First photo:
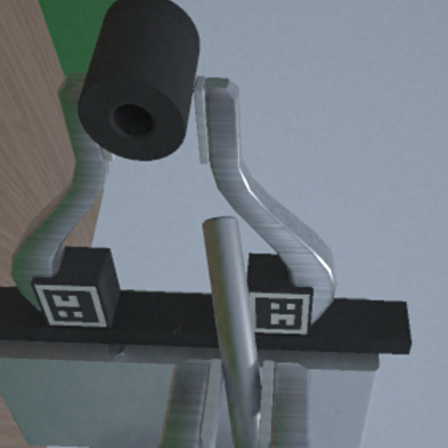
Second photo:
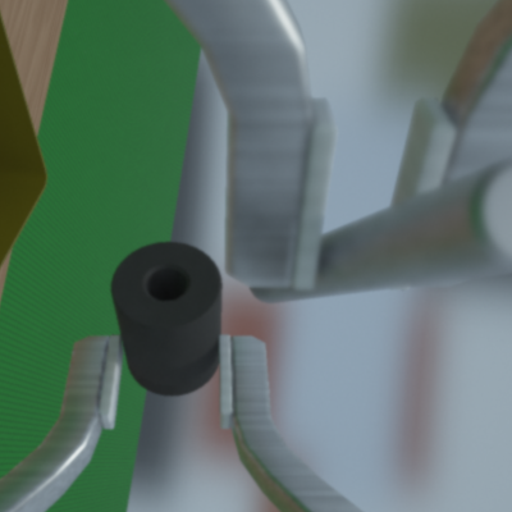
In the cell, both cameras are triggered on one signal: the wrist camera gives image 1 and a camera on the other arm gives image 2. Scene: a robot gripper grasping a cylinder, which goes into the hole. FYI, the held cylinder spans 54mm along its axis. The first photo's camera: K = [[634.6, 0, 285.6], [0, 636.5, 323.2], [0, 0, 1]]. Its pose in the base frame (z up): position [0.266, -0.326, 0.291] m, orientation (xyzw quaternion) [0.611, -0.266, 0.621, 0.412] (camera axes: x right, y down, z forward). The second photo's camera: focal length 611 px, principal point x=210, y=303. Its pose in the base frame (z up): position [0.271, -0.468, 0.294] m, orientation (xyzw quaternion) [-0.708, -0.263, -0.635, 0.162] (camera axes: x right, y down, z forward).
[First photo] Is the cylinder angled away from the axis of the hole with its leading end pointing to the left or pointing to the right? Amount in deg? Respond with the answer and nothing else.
Left, 18°

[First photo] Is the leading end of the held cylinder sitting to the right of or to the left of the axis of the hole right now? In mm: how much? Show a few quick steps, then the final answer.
Leading end at x=219, y=219, hole at x=132, y=122
Gap along the axis ≈ 13.3 mm
Pushed straight in, it lands at x=225, y=166
Its miss has a component of 99.1 px to the right
Scale that way ≈ 5.55 px/mm
Offset = 99.1 / 5.55 = 17.9 mm
So: Right, 17.9 mm

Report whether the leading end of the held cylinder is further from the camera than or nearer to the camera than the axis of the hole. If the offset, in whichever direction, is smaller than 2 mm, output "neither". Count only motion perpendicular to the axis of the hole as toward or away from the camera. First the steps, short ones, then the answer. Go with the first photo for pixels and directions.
The first photo: leading end at x=219, y=219, hole at x=132, y=122
The second photo: leading end at x=269, y=280, hole at x=166, y=282
Let g be the gap along the axis, d the offset away from the first photo's camera, and s the offset to the right in the first photo
s ≈ 17.9 mm
In the first photo it looks 11.6 mm out along the axis: 0.68 g + 0.73 d - 0.08 s = 11.6
In the second photo it looks -1.1 mm out along the axis: 0.6 g - 0.75 d - 0.29 s = -1.1
Solving: g = 13.5 mm, d = 5.3 mm
So: Further

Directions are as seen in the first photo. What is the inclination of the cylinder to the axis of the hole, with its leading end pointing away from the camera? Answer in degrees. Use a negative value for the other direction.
-30

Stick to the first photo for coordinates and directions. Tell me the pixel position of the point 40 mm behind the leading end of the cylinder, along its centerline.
x=250, y=439

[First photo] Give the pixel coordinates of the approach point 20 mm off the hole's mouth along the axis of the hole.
x=112, y=206

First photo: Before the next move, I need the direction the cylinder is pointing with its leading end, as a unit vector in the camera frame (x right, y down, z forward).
[-0.14, -0.99, -0.01]

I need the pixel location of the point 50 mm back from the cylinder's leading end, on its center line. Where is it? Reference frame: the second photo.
x=482, y=224

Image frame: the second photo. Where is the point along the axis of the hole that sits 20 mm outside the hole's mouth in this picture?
x=158, y=199

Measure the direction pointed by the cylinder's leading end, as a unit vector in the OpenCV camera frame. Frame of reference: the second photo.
[-0.18, 0.04, 0.98]

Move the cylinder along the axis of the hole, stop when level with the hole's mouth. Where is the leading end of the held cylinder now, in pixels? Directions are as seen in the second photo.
x=262, y=330

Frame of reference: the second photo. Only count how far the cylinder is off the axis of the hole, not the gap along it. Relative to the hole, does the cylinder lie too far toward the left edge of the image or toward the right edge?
It lies too far toward the right edge.

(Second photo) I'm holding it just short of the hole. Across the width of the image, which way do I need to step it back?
To the left.
